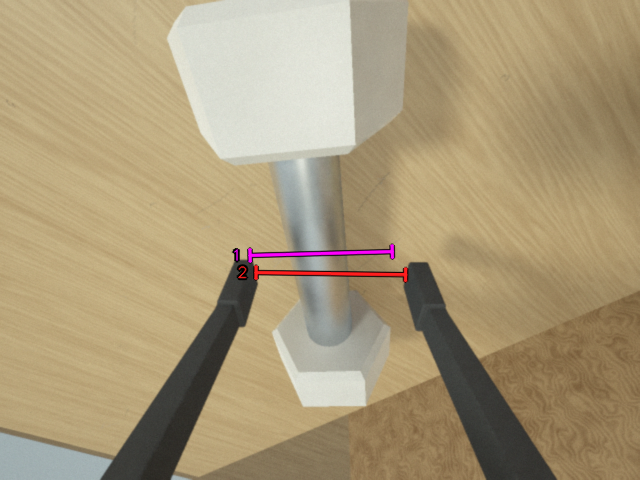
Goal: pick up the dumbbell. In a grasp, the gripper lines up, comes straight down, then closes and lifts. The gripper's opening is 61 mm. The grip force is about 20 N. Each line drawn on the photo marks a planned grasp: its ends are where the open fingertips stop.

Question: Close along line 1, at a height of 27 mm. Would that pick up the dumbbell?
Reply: Yes.
